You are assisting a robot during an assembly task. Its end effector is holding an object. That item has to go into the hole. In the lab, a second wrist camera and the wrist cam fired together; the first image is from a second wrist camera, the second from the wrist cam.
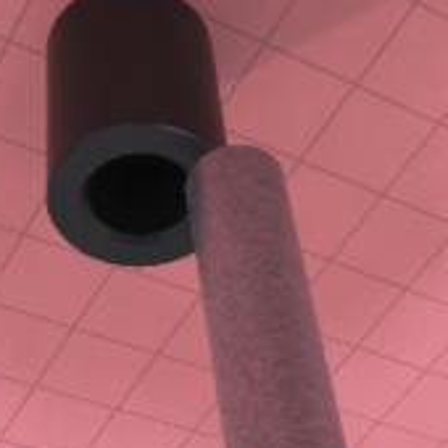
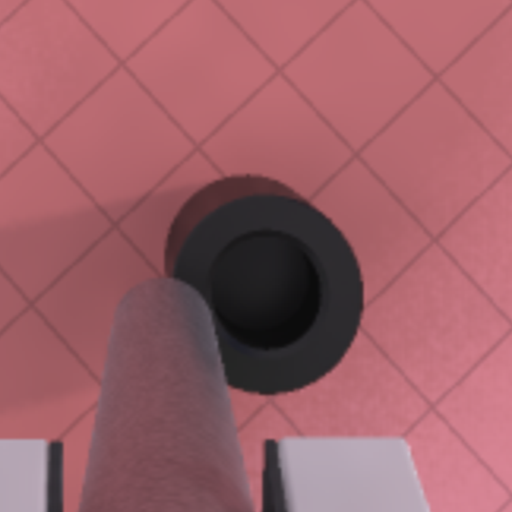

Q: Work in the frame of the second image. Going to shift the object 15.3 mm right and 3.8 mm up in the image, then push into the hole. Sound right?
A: Yes. It's already straight, so go ahead.
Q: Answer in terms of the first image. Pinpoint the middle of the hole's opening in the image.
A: (141, 200)
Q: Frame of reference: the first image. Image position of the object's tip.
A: (235, 184)
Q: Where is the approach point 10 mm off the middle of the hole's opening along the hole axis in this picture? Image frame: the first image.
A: (144, 244)
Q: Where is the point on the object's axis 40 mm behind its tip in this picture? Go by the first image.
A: (274, 392)
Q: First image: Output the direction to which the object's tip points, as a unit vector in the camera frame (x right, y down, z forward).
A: [-0.18, -0.71, 0.69]
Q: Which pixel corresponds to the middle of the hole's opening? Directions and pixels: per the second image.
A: (267, 294)
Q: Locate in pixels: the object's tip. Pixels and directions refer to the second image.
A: (162, 330)
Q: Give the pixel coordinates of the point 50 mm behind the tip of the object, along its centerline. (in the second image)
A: (164, 404)
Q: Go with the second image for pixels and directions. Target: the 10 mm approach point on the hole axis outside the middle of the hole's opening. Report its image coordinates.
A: (273, 304)
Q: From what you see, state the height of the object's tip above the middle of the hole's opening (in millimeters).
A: 7.5 mm
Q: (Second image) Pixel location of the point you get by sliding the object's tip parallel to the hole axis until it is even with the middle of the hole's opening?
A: (161, 321)
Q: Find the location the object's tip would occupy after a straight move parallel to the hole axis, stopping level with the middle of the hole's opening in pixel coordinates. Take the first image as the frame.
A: (230, 152)
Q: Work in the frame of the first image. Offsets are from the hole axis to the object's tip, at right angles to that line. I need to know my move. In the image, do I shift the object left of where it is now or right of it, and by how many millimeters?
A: Left of it, 13.9 mm
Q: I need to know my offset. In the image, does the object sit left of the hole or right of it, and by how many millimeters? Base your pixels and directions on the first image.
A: Right of it, 13.9 mm
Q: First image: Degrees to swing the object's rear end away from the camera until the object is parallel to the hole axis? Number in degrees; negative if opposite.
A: 0
